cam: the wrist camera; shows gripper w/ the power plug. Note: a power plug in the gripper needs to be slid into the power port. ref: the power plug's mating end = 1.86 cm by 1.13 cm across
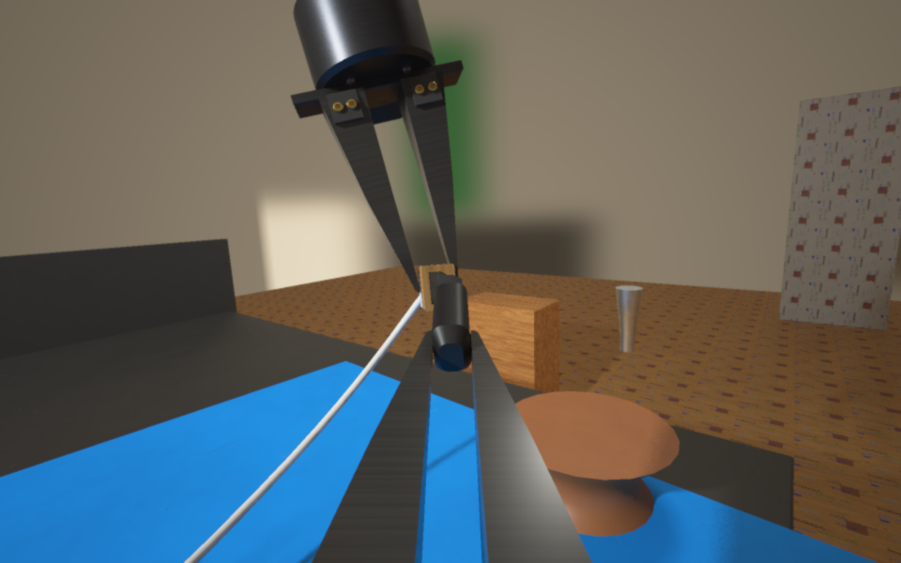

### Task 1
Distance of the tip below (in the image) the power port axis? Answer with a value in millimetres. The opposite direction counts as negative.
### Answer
-0.1
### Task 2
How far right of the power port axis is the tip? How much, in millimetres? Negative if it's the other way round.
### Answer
0.0
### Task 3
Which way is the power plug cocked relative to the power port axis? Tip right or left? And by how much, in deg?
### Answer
Right, 10°
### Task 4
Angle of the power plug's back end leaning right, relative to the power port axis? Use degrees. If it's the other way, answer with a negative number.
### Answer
-10
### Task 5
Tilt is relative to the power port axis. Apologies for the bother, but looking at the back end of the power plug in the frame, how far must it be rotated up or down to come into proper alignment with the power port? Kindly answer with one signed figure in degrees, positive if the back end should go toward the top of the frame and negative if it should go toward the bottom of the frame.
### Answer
+27°
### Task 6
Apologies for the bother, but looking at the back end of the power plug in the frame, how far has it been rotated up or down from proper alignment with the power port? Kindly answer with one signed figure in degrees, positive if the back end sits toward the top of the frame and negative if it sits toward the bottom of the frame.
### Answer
-27°
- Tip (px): x=451, y=290
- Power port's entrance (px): x=439, y=287
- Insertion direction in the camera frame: [-0.18, -0.03, 0.98]
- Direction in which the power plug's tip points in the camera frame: [0.00, -0.48, 0.88]
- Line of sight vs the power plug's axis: 30°
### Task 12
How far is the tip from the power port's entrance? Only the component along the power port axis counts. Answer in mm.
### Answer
Unclear from nearly end-on: roughly 24 to 50 mm. A side view would settle it.
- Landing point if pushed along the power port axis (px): x=439, y=287
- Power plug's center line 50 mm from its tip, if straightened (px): x=475, y=297
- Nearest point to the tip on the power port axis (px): x=451, y=290
